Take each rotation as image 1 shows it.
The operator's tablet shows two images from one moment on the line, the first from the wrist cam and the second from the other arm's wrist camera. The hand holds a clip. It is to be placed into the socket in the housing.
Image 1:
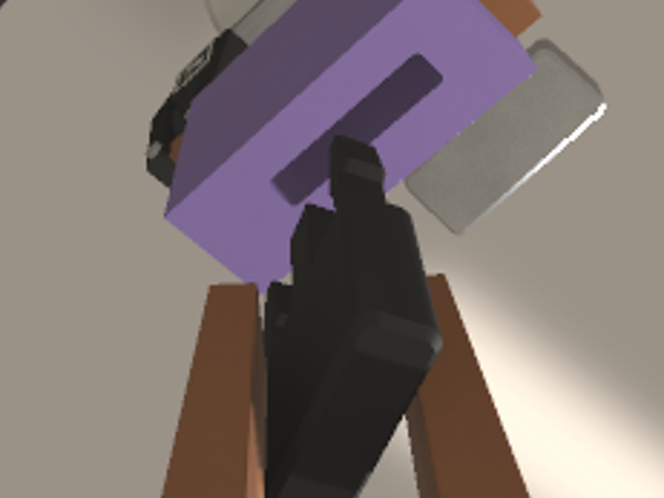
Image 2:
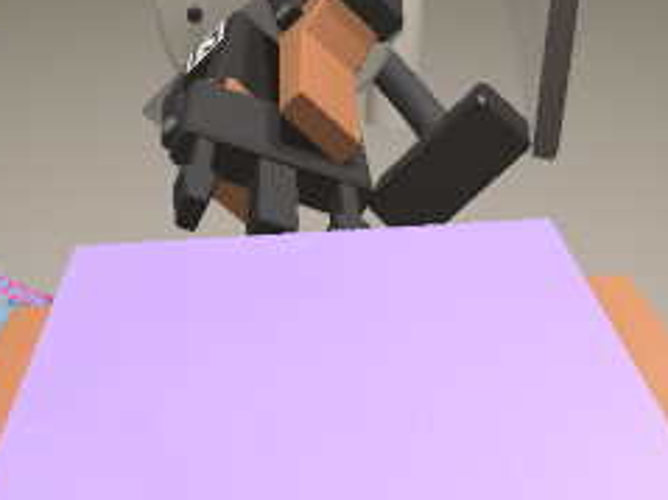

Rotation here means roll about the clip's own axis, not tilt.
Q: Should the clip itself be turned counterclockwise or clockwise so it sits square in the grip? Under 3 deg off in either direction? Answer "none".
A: counterclockwise

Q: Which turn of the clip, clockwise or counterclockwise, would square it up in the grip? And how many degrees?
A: counterclockwise, 24.1 deg
